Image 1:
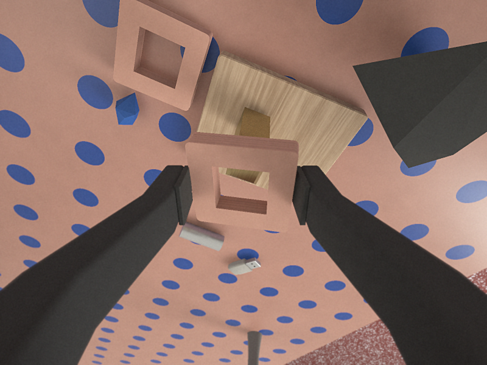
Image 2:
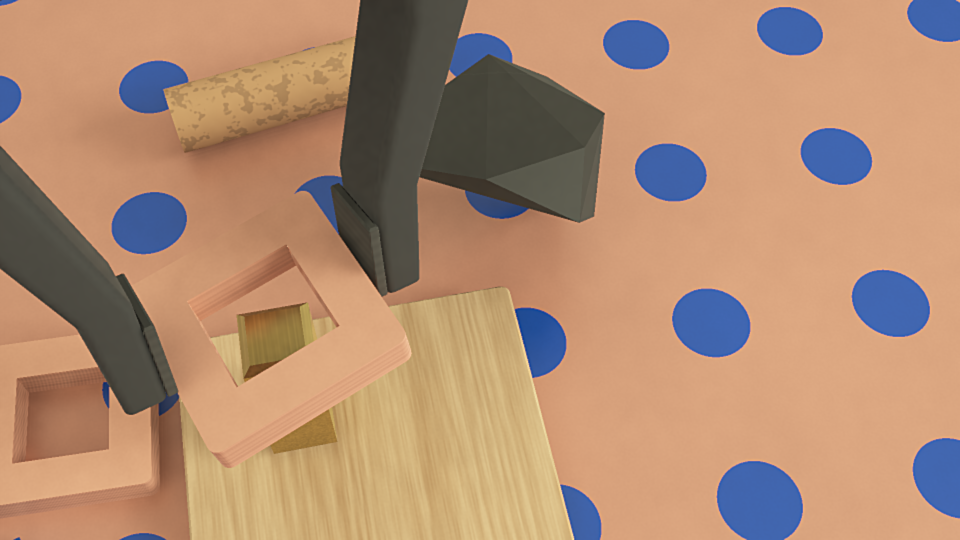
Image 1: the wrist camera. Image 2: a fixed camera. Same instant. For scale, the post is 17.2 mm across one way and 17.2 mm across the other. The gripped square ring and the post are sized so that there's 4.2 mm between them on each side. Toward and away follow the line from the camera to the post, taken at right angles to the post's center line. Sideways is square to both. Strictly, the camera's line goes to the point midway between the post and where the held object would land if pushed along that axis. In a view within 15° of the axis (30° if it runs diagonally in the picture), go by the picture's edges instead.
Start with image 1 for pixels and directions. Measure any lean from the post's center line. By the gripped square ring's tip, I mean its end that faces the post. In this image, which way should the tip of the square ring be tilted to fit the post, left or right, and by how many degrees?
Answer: Left, 6 degrees

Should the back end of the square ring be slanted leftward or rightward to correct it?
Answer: It should be slanted rightward.

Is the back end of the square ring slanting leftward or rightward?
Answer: It slants leftward.

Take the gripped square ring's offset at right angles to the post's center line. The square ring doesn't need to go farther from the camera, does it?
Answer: No, it doesn't.

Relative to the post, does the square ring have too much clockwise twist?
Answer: No.

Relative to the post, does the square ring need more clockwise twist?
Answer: Yes.

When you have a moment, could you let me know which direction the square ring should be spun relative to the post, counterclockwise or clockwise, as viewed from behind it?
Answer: Clockwise
